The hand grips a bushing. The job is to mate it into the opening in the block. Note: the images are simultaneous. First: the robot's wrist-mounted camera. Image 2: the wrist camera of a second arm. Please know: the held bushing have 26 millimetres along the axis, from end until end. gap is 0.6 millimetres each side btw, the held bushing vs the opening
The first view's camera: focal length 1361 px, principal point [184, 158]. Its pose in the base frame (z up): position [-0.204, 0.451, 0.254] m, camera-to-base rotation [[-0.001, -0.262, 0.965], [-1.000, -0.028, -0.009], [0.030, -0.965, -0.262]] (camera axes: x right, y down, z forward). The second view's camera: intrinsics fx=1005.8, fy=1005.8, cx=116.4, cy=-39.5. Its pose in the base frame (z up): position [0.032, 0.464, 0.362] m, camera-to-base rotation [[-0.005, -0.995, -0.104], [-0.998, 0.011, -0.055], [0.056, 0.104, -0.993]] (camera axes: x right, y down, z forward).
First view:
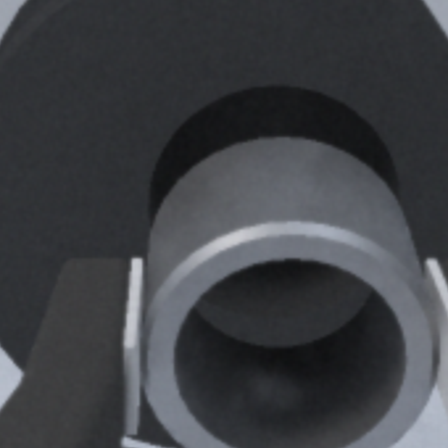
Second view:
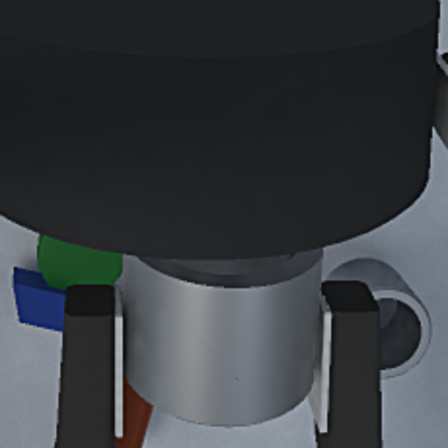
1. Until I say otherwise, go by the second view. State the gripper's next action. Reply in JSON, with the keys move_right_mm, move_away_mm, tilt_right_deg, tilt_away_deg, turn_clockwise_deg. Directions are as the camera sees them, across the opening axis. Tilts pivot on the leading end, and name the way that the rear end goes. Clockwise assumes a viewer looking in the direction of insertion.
{"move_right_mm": 0.4, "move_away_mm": -1.3, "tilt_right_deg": 1, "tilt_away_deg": -2, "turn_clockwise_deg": 0}
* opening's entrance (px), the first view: [273, 205]
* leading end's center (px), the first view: [279, 259]
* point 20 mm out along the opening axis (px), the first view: [283, 265]
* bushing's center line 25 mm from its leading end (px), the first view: [289, 357]
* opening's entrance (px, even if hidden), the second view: [226, 155]
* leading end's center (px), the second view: [222, 233]
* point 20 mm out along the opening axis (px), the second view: [224, 263]
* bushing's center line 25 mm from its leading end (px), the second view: [217, 360]
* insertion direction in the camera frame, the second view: [0.00, -0.98, -0.20]
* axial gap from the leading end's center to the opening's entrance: 15.1 mm
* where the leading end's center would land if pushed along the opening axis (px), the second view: [224, 152]
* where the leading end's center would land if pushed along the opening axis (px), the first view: [272, 214]
